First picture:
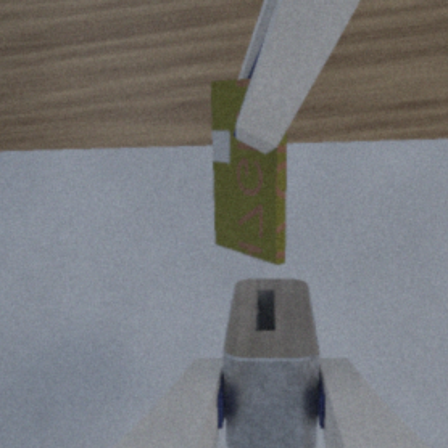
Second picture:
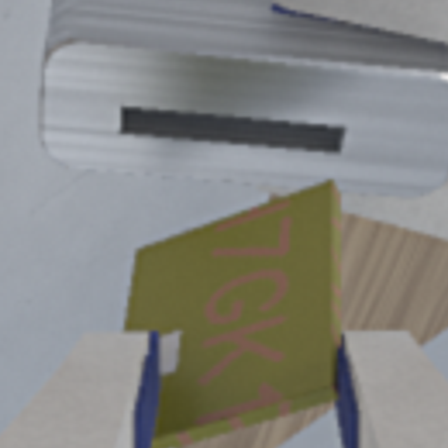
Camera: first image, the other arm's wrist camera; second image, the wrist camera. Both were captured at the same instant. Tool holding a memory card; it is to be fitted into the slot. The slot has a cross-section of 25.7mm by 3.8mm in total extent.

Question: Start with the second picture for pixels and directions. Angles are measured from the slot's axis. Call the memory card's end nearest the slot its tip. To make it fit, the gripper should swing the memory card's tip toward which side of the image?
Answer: Left
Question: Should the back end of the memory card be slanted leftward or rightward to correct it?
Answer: It should be slanted rightward.
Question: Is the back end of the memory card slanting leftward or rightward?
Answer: It slants leftward.
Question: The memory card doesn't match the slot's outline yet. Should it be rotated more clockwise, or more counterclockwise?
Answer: It should be rotated more clockwise.
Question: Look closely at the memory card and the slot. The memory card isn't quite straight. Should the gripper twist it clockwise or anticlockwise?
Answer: clockwise
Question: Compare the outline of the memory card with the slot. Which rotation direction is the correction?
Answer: Clockwise
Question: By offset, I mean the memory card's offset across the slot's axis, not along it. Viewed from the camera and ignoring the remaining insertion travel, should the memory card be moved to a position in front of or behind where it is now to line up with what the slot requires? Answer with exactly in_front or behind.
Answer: in_front
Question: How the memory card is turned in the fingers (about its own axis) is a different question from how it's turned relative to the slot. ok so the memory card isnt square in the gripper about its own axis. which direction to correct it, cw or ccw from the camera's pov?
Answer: cw
